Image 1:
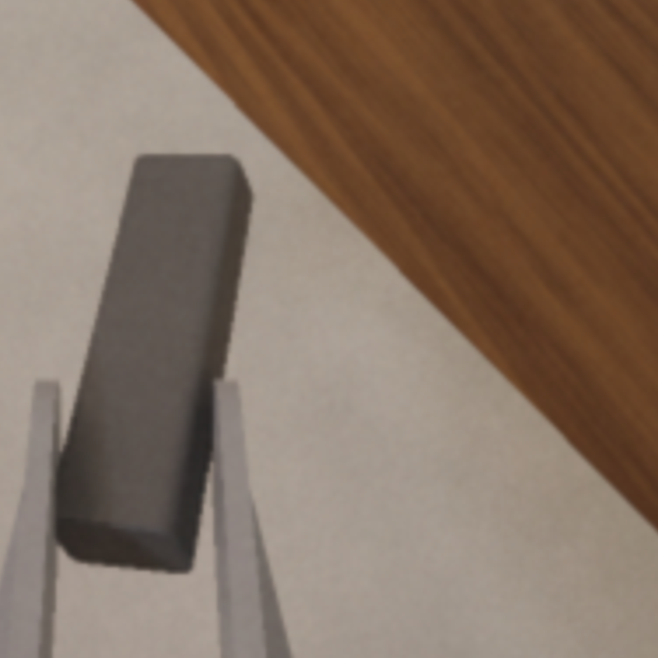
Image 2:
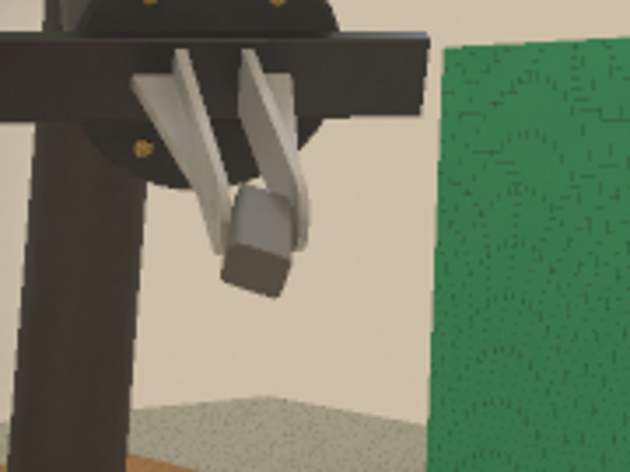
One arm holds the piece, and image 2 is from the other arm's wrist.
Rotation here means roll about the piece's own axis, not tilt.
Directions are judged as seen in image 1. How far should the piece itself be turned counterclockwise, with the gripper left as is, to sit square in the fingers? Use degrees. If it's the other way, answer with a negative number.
-17

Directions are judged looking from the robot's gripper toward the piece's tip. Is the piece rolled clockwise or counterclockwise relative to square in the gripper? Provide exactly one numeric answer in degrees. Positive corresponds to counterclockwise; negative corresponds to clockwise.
+17

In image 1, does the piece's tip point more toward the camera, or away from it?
away
